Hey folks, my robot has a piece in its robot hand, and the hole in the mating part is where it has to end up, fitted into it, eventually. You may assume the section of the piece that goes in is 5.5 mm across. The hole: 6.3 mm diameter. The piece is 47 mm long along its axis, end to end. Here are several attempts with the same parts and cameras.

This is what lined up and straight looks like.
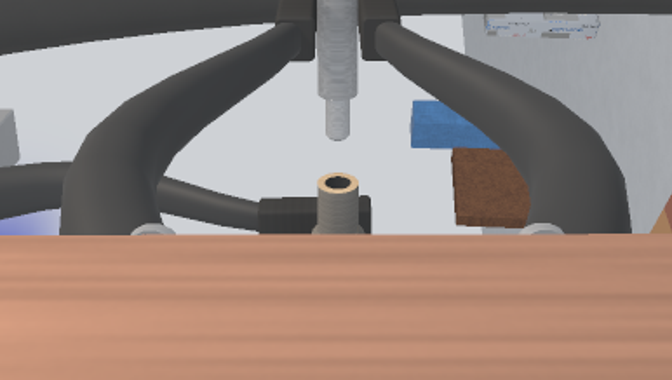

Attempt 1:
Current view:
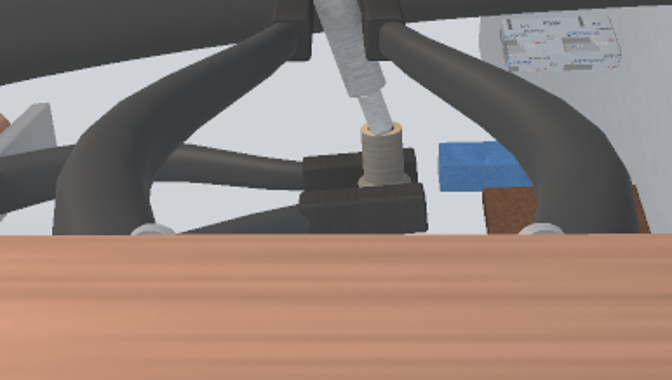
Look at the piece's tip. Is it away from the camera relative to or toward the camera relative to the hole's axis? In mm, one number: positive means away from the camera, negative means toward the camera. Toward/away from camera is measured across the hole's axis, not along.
-4

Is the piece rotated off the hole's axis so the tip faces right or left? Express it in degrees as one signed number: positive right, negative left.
16

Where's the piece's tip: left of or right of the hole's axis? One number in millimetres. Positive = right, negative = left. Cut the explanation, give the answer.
0
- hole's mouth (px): (381, 128)
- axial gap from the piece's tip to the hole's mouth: 1 mm

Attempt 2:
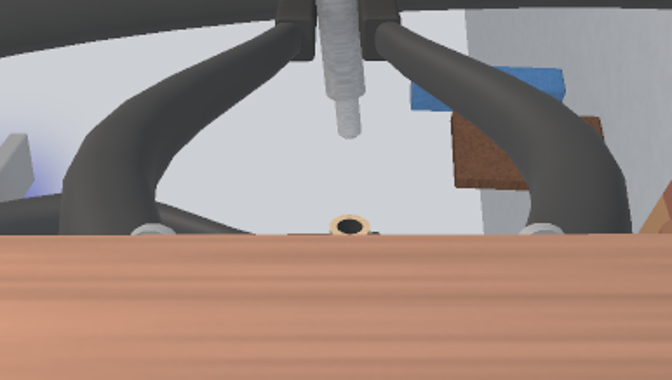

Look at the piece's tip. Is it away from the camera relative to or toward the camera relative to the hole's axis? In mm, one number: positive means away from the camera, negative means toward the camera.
2

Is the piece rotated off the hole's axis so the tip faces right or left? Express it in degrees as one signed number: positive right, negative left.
5

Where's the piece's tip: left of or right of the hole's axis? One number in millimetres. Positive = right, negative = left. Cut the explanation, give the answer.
0
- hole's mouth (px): (349, 226)
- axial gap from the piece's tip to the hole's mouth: 24 mm

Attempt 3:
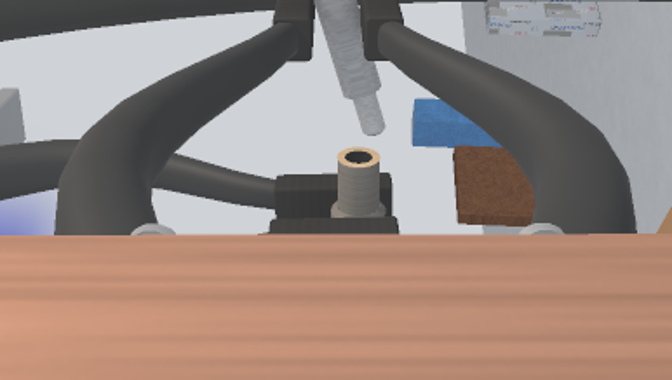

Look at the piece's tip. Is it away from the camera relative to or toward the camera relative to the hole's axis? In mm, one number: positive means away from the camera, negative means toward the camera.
6

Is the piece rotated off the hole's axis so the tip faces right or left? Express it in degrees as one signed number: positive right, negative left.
16

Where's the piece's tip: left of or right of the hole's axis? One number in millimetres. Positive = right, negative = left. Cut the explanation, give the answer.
4
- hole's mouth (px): (358, 157)
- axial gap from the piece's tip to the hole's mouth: 3 mm

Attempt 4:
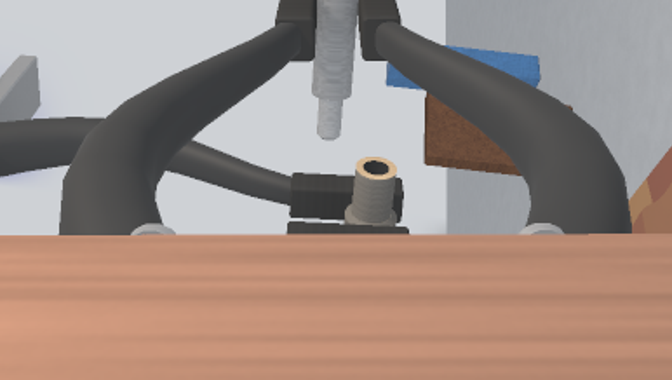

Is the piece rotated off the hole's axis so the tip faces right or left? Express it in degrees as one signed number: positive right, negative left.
1

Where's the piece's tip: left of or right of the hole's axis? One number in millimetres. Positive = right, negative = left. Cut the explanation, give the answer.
-12
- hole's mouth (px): (376, 167)
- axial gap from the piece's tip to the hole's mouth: 7 mm

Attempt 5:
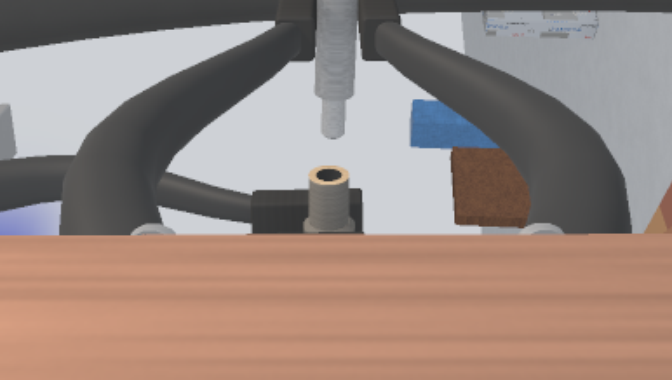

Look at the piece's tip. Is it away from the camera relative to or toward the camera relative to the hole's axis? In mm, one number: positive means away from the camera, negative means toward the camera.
-1

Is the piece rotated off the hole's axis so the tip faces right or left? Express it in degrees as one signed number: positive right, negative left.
-2

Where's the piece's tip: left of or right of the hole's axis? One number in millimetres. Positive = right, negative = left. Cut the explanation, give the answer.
1
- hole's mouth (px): (328, 175)
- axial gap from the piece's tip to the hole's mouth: 11 mm

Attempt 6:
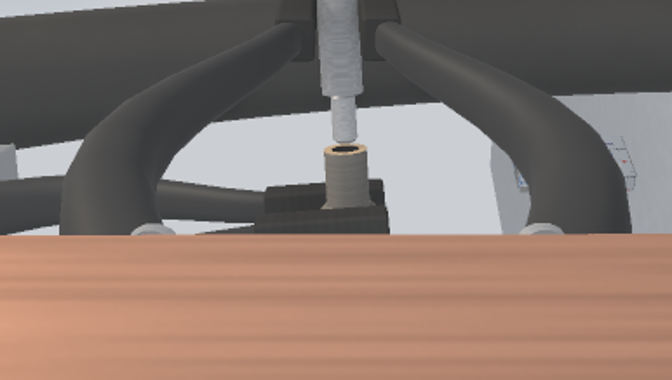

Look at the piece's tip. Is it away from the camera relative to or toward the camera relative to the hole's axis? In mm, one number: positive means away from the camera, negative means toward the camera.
0

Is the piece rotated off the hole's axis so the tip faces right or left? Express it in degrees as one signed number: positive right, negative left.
0

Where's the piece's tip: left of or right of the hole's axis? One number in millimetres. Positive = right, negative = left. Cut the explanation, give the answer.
0
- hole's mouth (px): (345, 149)
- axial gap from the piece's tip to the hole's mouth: 2 mm

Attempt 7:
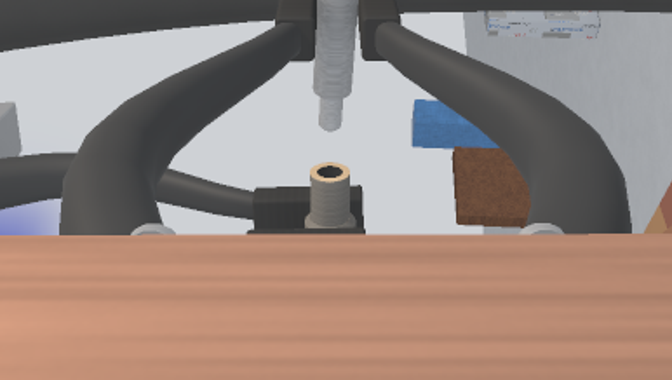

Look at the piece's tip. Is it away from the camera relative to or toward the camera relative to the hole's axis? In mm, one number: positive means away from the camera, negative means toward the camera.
1

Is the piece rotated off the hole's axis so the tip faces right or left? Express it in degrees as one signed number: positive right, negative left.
-3

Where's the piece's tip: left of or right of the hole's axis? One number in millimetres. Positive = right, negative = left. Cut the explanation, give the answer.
0
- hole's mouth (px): (329, 172)
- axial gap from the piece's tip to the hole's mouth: 11 mm
